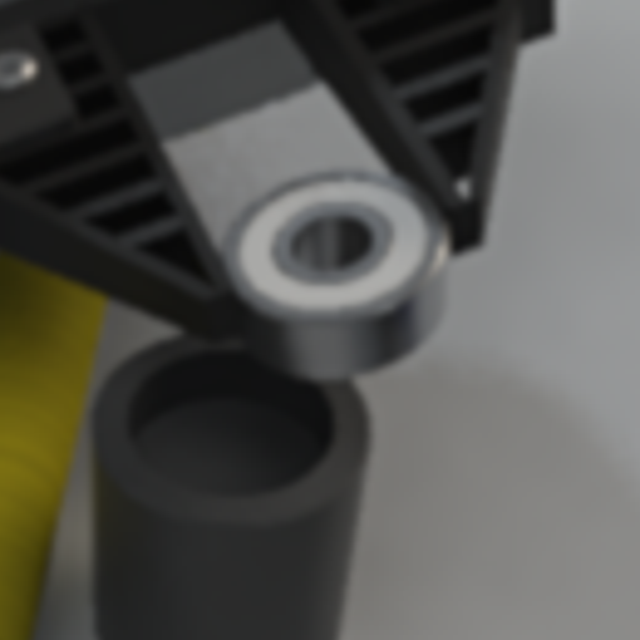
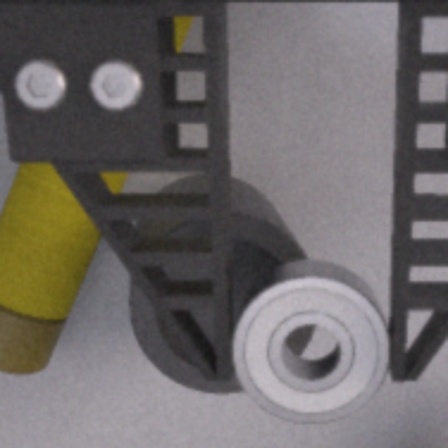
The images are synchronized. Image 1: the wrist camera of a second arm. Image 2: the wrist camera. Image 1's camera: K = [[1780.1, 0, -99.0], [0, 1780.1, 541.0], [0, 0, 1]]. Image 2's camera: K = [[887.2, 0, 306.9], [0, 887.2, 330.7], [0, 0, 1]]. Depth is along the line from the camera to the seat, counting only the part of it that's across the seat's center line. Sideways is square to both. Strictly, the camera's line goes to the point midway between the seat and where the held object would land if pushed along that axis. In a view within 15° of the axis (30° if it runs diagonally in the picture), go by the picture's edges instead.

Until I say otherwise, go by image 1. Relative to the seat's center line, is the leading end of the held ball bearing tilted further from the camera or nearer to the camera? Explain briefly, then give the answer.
If it were straight, the held ball bearing would be seen about 48° from end-on
It's seen about 45° from end-on
Its back end leans 48 - 45 = 3° nearer to the camera, so its leading end points further from the camera
So: Further
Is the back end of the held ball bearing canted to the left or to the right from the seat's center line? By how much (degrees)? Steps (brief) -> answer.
Leading end at [338, 299]
10 mm back along its center line: [329, 221]
If it were straight, that would be at [349, 216]
The difference has a component of 19.2 px to the left
At about 11.37 px/mm, that's 19.2 / 11.37 = 1.7 mm
Its back end leans asin(1.7 / 10) = 10° that way, so its leading end points to the right
So: Left, 10°
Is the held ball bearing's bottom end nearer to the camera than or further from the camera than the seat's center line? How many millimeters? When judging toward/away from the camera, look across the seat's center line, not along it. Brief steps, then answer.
Image 1: leading end at [338, 299], seat at [230, 420]
Image 2: leading end at [311, 332], seat at [226, 307]
Let g be the gap along the axis, d the offset away from image 1's camera, and s the offset to the right in image 1
s ≈ 9.0 mm
In image 1 it looks 12.0 mm out along the axis: 0.7 g + 0.72 d - 0.03 s = 12.0
In image 2 it looks 6.3 mm out along the axis: 0.33 g - 0.74 d + 0.59 s = 6.3
Solving: g = 13.0 mm, d = 4.4 mm
So: Further, 4.4 mm
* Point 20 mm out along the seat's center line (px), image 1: [241, 267]
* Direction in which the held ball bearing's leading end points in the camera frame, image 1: [0.26, 0.60, 0.76]
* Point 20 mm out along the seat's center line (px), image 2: [241, 358]
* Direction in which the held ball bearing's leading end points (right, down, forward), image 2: [0.01, -0.33, 0.94]
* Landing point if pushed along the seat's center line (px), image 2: [295, 302]
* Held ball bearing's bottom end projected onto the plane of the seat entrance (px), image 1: [325, 396]
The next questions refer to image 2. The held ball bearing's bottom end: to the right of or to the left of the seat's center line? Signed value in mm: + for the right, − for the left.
9.5
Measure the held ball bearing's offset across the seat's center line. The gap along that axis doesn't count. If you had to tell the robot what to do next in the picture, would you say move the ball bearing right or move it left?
I'd say move it left.
